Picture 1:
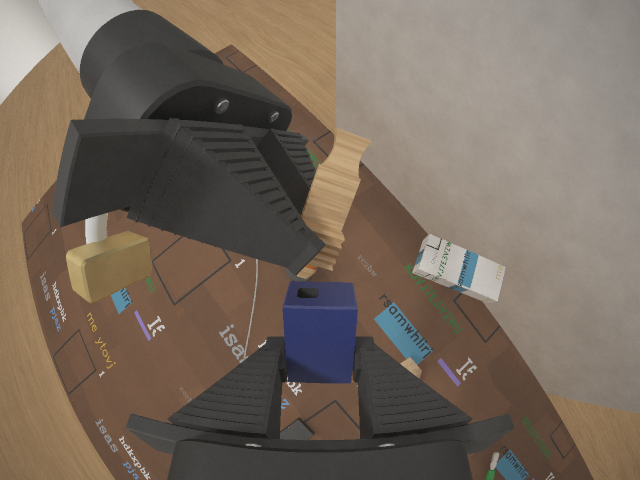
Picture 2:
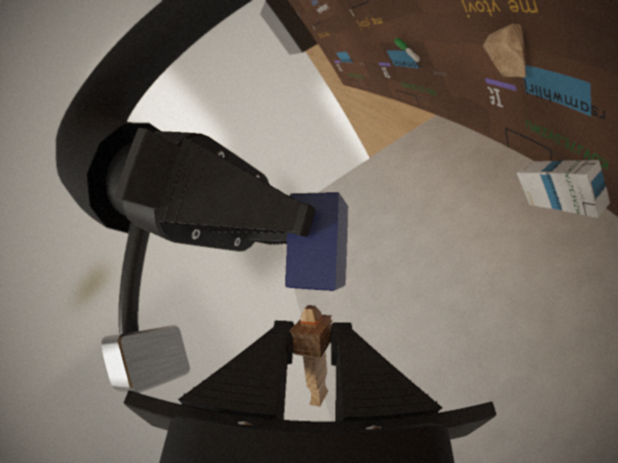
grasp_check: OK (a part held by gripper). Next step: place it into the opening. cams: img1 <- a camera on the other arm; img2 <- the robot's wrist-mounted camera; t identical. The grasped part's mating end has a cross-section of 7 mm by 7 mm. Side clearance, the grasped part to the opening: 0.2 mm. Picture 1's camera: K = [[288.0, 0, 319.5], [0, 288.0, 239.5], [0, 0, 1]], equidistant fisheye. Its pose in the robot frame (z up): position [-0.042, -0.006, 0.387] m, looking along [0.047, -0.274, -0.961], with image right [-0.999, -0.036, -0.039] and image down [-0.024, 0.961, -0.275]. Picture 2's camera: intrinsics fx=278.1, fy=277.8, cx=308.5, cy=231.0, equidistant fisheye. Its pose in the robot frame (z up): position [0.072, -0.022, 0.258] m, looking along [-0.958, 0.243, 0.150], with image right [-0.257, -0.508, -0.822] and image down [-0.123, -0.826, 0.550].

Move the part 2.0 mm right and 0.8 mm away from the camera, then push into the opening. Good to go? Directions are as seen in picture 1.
Not yet. Swing the part's back end 19 deg left, pivoting on its leading end. Roll it 6 deg clockwise, as seen from its back end. Then make that move, and guide it straight in.
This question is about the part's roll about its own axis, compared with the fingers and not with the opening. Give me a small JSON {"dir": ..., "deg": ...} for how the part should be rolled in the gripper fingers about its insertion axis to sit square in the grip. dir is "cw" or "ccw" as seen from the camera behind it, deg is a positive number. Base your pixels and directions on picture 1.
{"dir": "cw", "deg": 20}
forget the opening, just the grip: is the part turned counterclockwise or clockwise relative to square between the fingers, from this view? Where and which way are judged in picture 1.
counterclockwise
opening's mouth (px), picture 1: [308, 292]
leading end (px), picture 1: [302, 275]
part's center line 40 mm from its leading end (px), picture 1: [342, 162]
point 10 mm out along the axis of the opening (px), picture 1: [307, 267]
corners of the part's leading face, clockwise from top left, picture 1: [296, 271], [306, 274], [307, 279], [297, 276]
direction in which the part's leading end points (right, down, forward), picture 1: [-0.33, 0.90, 0.27]
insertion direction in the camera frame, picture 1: [-0.01, 0.95, 0.32]
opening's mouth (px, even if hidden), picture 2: [314, 288]
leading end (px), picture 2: [310, 307]
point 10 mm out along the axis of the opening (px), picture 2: [313, 313]
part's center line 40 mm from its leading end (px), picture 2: [317, 383]
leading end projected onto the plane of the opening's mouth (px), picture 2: [311, 288]
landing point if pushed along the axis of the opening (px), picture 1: [302, 293]
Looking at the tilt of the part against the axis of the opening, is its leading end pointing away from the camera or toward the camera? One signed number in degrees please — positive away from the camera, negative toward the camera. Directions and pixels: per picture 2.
-18
